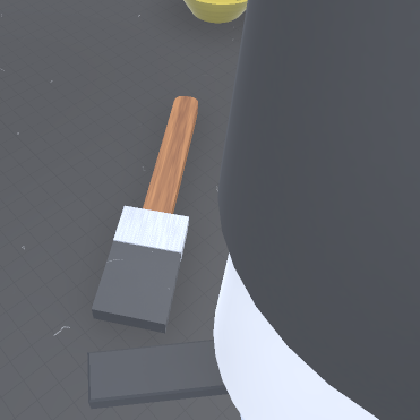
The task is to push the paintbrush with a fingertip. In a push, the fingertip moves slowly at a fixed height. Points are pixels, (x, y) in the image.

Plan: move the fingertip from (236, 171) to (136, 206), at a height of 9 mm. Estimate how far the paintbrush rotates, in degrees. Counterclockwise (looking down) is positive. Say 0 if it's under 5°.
19
